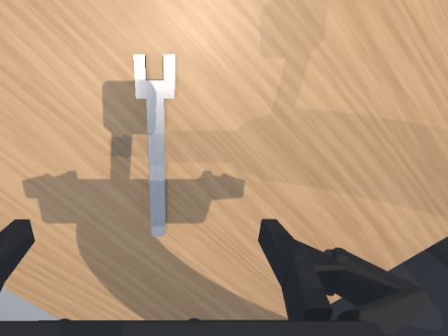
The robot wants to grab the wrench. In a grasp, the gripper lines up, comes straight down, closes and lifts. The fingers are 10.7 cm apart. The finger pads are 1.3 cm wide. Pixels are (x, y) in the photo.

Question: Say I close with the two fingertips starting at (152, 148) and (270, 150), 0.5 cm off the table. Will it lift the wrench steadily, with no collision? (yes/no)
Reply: no
